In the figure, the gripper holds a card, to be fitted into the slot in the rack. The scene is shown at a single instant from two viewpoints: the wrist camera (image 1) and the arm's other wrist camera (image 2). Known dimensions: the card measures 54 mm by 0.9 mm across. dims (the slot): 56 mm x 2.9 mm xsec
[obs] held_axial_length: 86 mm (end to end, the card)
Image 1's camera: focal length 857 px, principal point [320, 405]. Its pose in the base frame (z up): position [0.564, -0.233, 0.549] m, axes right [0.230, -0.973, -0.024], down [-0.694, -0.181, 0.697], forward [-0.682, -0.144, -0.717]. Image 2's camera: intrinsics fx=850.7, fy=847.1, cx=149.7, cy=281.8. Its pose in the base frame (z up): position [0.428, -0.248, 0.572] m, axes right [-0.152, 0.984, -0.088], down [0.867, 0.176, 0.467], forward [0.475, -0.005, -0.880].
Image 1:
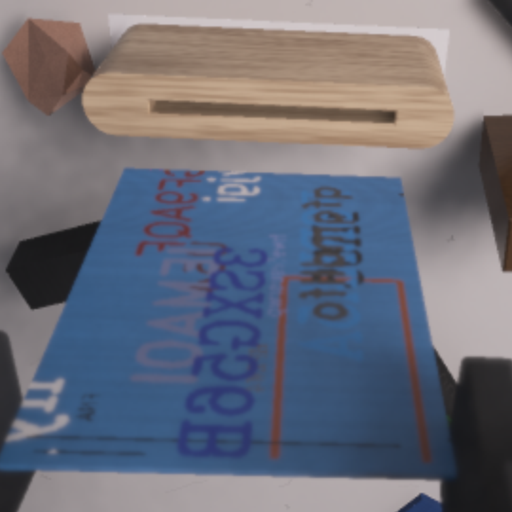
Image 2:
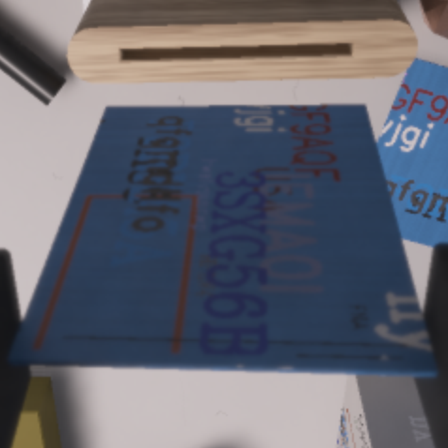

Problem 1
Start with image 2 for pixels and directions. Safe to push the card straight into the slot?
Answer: Yes. It's lined up and straight, so push it straight in.
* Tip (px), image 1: [263, 174]
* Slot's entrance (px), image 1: [272, 112]
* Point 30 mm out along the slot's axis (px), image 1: [262, 165]
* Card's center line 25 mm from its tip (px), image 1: [256, 233]
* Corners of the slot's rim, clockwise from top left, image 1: [148, 100], [395, 111], [394, 124], [149, 113]
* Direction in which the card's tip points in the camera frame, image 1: [0.00, -0.62, 0.78]
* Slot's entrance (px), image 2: [235, 52]
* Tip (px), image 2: [233, 106]
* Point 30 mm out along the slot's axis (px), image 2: [235, 99]
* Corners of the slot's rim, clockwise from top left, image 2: [120, 49], [353, 43], [352, 55], [121, 60]
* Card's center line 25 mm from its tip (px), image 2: [230, 158]
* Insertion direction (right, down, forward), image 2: [0.08, -0.56, 0.83]
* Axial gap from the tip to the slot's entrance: 34.5 mm
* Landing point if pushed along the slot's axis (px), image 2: [233, 52]
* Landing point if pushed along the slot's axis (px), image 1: [274, 112]
